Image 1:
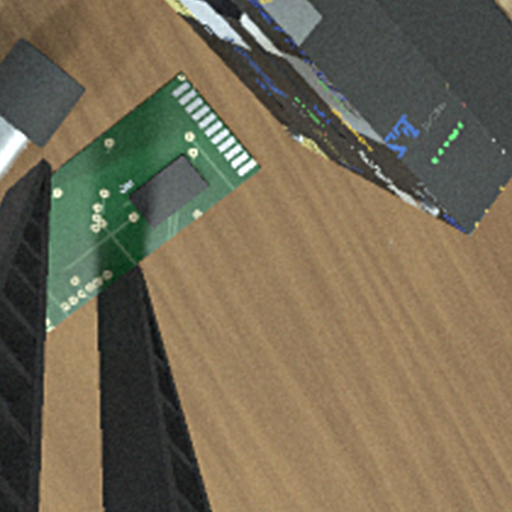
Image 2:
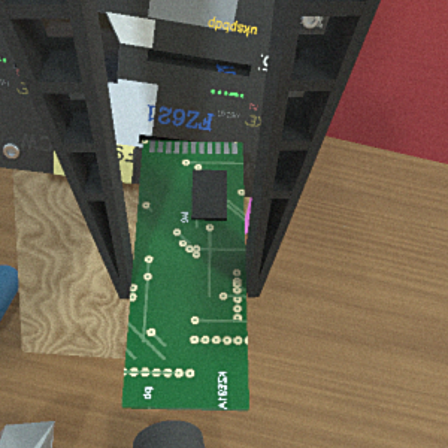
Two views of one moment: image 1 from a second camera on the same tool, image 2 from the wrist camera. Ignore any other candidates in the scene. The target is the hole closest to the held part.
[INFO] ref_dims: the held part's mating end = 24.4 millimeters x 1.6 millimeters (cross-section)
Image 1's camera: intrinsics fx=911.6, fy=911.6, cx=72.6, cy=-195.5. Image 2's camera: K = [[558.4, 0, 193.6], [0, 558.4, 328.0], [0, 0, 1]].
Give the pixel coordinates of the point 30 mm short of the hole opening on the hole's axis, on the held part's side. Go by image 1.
(148, 182)

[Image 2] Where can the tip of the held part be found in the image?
(192, 143)

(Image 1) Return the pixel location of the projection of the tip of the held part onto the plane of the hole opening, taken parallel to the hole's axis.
(259, 73)

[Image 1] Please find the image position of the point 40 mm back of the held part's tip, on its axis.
(65, 240)

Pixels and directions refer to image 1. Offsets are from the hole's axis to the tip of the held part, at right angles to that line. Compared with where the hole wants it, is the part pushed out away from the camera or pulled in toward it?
Pulled in

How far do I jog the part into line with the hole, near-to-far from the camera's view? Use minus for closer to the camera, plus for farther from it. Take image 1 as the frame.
+5.1 mm

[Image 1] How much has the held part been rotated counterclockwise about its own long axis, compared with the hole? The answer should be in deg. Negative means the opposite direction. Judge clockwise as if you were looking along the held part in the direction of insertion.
10

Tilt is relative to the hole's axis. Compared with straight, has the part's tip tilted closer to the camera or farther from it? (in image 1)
Closer to the camera.

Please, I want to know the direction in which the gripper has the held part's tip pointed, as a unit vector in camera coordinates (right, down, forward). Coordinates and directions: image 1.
[0.77, -0.64, -0.09]

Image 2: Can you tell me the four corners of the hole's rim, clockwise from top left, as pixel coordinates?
(139, 133), (233, 146), (231, 156), (138, 143)

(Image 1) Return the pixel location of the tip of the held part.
(221, 119)

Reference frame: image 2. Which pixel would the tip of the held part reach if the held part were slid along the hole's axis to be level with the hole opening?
(189, 123)

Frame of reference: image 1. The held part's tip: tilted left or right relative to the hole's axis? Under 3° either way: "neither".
right

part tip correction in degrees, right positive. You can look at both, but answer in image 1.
-12

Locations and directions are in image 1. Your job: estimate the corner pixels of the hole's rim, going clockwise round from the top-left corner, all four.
(202, 23), (208, 25), (286, 110), (279, 106)

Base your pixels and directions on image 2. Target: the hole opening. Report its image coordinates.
(186, 145)

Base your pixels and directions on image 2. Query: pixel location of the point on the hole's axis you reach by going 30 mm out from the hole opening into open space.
(193, 202)

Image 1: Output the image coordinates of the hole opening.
(244, 67)

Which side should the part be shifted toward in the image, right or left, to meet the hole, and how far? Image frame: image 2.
Left, 1.7 mm

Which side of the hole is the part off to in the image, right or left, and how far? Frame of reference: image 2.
Right, 1.7 mm

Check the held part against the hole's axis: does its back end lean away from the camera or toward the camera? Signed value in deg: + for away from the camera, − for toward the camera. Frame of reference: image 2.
20

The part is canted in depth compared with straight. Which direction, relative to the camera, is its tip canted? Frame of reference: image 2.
Toward the camera
